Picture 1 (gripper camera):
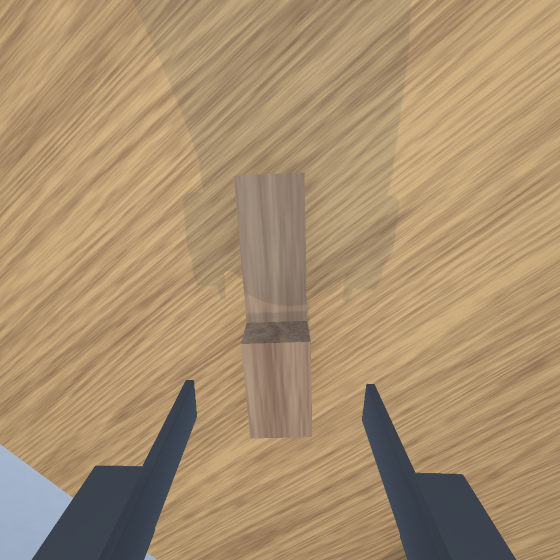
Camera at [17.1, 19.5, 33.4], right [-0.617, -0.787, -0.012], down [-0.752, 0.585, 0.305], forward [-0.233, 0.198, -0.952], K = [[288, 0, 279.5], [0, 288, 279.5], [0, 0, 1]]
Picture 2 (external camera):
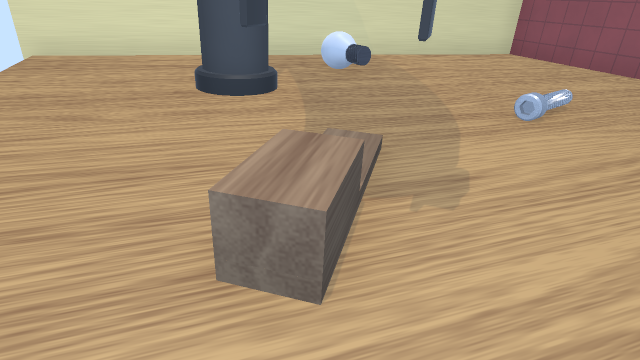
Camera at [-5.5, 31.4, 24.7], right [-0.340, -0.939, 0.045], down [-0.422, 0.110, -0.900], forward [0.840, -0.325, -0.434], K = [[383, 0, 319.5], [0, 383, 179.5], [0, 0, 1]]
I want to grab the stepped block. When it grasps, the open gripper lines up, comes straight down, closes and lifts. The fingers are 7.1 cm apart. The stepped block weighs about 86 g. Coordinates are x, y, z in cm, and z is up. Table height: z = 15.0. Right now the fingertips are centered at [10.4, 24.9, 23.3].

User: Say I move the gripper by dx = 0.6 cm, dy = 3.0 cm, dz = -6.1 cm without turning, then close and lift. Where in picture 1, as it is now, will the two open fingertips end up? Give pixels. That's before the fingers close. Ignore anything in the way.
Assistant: [183, 349] and [293, 351]

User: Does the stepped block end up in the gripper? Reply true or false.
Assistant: false

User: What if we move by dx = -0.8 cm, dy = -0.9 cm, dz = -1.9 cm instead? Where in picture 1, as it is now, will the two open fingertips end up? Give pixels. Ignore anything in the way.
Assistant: [232, 372] and [377, 375]

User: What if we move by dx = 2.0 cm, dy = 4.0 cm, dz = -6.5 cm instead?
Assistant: [160, 338] and [268, 341]
